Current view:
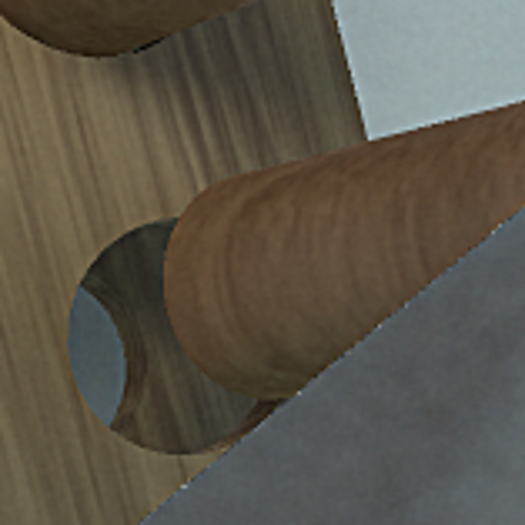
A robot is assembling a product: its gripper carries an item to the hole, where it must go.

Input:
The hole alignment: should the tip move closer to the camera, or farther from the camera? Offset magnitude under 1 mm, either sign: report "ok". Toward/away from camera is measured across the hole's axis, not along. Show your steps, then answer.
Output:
Tip at (250, 288), hole at (190, 334)
Gap along the axis ≈ 3.6 mm
Pushed straight in, it lands at (226, 294)
Its miss has a component of 44.1 px farther from the camera
Scale that way ≈ 10.8 px/mm
Offset = 44.1 / 10.8 = 4.1 mm
=> Closer

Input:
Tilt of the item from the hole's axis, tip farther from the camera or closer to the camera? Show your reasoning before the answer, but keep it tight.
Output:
If it were straight, the item would be seen about 33° from end-on
It's seen about 40° from end-on
Its tail end leans 40 - 33 = 7° farther from the camera, so its tip points closer to the camera
=> Closer

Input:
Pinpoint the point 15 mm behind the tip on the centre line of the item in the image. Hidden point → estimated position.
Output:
(374, 261)

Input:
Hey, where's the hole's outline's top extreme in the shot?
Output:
(164, 219)

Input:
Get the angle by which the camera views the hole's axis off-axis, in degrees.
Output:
31

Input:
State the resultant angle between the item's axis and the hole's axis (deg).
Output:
8
